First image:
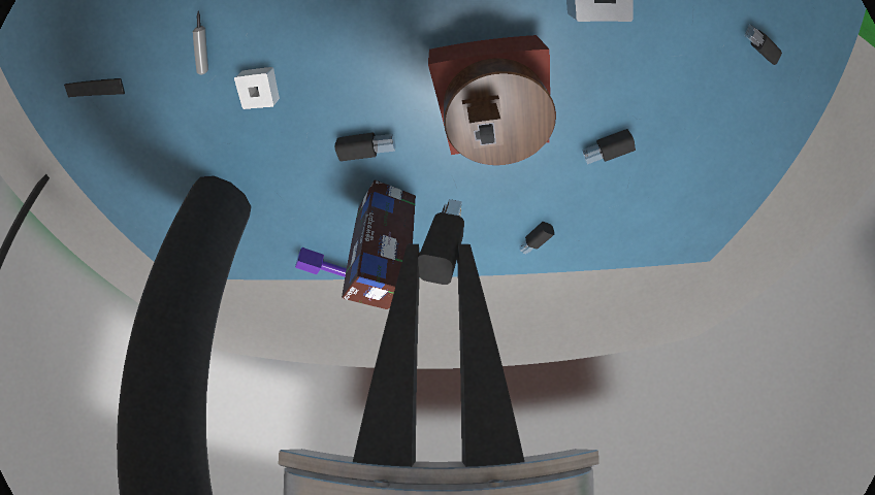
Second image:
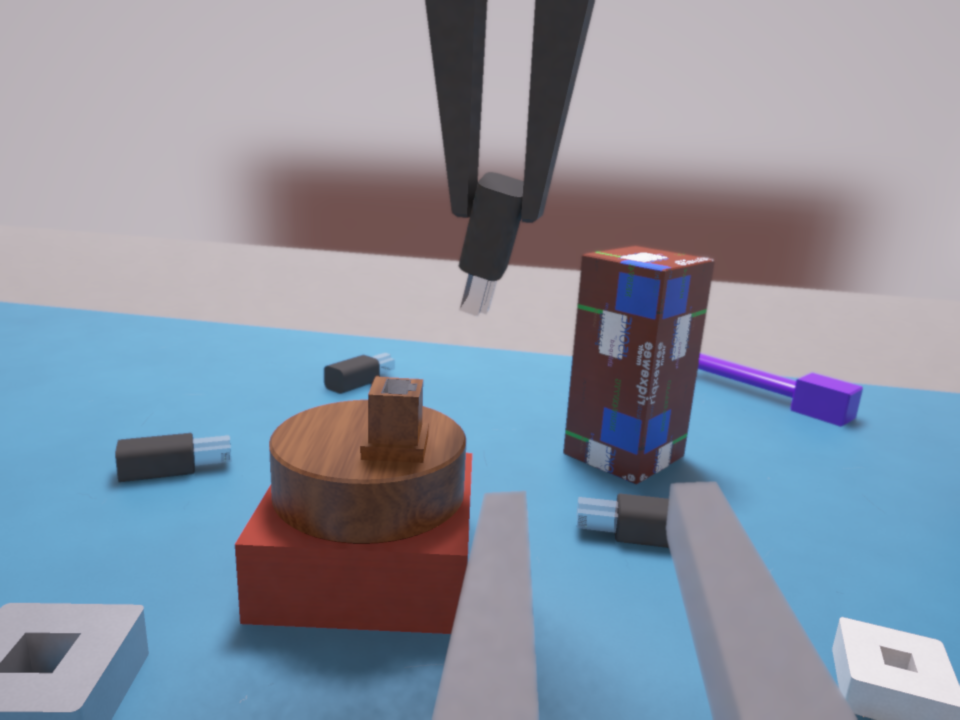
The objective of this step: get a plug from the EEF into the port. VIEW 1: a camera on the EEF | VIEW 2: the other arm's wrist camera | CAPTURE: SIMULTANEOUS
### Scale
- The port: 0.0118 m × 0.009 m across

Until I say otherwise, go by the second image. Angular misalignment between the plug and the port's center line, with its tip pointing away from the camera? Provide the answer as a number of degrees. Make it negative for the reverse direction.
15
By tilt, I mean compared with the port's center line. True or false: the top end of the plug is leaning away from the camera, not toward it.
False
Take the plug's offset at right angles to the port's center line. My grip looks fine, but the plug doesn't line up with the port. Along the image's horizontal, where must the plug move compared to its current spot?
To the left of it.
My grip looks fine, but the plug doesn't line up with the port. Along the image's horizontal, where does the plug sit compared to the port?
To the right of it.
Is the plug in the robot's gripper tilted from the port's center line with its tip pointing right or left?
Left
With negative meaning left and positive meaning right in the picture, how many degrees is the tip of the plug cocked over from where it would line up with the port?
-10°
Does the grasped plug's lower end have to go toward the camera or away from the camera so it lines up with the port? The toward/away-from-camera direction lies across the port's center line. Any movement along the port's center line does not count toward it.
Toward
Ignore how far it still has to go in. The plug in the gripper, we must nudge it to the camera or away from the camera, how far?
To the camera, 29 mm.
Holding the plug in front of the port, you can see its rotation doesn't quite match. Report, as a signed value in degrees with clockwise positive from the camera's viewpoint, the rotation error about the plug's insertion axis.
+12 degrees
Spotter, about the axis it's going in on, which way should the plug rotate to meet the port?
Counterclockwise
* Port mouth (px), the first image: (487, 134)
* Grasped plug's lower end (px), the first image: (454, 208)
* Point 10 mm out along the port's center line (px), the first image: (489, 146)
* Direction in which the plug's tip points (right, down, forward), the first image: [0.23, -0.68, 0.70]
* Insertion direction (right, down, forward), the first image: [0.00, -0.83, 0.56]
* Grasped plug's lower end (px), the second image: (472, 306)
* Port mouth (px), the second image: (396, 386)
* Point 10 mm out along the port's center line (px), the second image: (397, 355)
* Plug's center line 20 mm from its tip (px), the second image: (486, 254)
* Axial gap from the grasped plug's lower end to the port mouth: 19 mm
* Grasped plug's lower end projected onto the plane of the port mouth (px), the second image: (470, 358)
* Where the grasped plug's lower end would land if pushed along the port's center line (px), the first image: (453, 184)
